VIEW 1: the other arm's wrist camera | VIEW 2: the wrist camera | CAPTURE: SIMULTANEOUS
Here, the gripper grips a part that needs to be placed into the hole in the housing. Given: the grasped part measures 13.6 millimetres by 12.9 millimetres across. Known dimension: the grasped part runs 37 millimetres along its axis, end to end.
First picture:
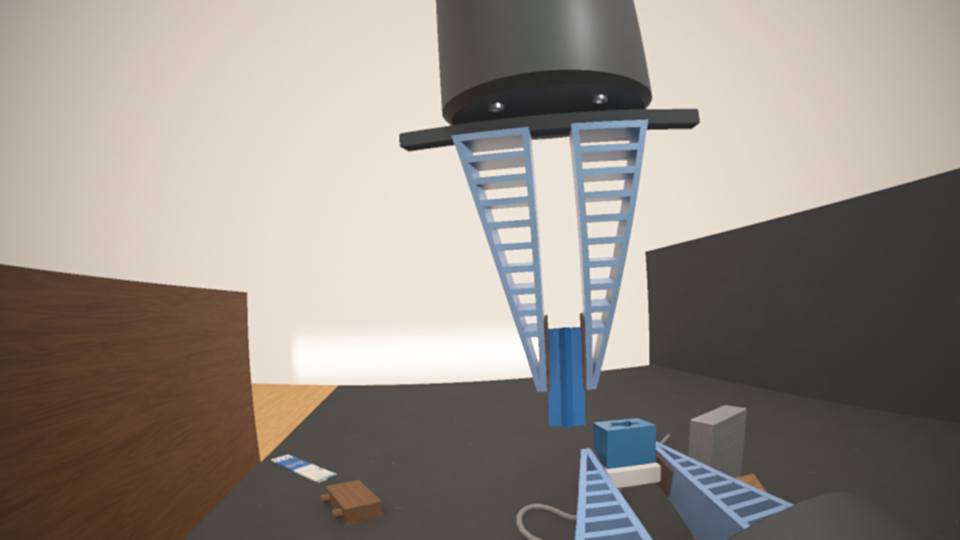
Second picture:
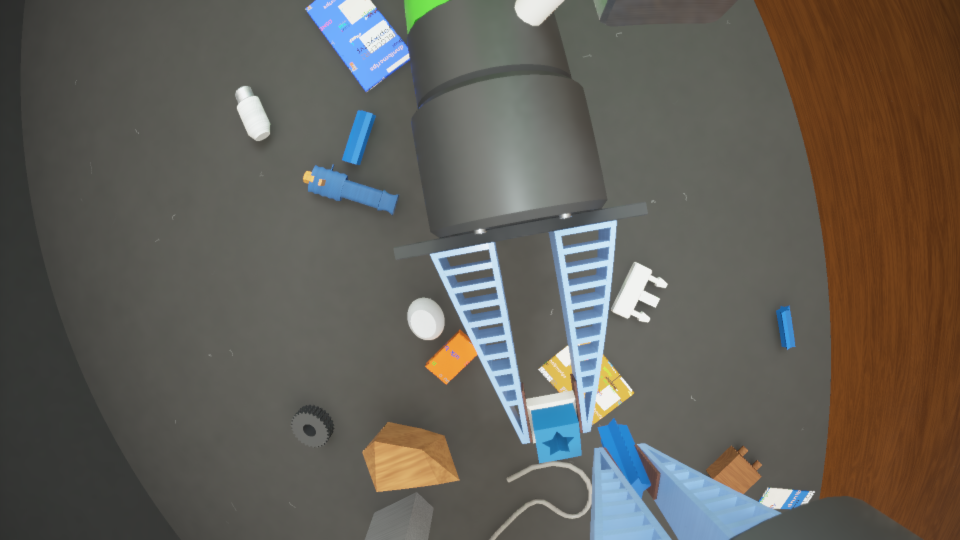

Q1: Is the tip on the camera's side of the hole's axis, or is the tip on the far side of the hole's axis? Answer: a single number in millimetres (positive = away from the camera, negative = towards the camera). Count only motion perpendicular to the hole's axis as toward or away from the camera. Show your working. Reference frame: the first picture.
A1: The first picture: tip at [567, 424], hole at [623, 424]
The second picture: tip at [611, 430], hole at [558, 443]
Let g be the gap along the axis, d the offset away from the first picture's camera, and s the offset to the right in the first picture
s ≈ -22.1 mm
In the first picture it looks 0.4 mm out along the axis: 0.99 g + 0.17 d + 0.01 s = 0.4
In the second picture it looks -0.2 mm out along the axis: 0.68 g + 0.7 d - 0.23 s = -0.2
Solving: g = 2.3 mm, d = -9.8 mm
So: -9.8
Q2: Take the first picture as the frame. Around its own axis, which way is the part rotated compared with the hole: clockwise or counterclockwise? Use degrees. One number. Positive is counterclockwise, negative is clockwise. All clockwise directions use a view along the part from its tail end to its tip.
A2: -11
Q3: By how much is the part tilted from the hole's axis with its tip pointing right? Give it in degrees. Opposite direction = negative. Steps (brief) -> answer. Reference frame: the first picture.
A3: Tip at [567, 424]
30 mm back along its center line: [565, 346]
If it were straight, that would be at [565, 346]
The difference has a component of 0.0 px left
At about 2.61 px/mm, that's 0.0 / 2.61 = 0.0 mm
Its tail end leans asin(0.0 / 30) = 0° that way
So: 0
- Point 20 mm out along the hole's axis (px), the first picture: [622, 374]
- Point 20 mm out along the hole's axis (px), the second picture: [565, 474]
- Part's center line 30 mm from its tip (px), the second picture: [629, 477]
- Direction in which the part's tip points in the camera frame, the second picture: [0.01, -0.30, 0.95]
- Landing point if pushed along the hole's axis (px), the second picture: [610, 426]
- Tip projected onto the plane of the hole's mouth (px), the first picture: [567, 430]
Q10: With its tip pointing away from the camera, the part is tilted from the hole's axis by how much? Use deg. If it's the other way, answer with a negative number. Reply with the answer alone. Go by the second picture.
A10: 0
